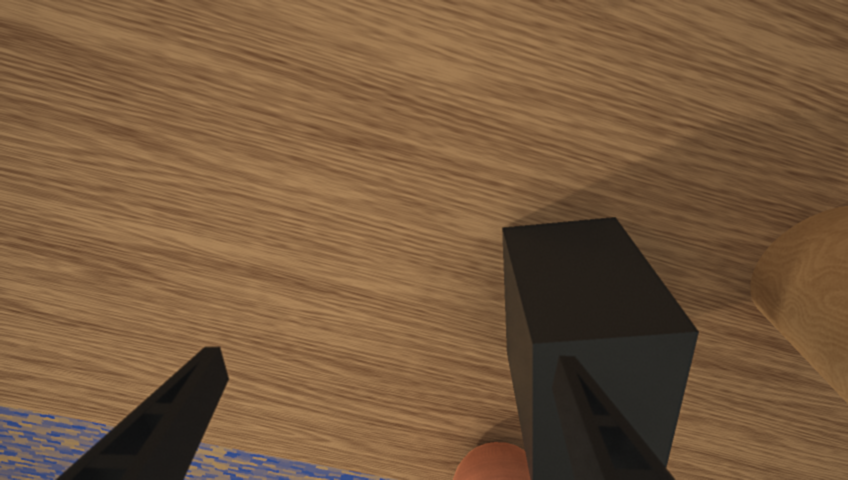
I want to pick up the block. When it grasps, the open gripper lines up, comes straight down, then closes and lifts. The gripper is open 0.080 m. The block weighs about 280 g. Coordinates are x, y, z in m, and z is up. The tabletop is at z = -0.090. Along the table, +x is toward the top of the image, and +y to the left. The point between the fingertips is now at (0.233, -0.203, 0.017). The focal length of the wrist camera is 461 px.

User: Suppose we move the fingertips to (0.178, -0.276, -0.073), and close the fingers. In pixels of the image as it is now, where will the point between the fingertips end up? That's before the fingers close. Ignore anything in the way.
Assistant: (565, 312)

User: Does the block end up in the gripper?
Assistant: Yes.
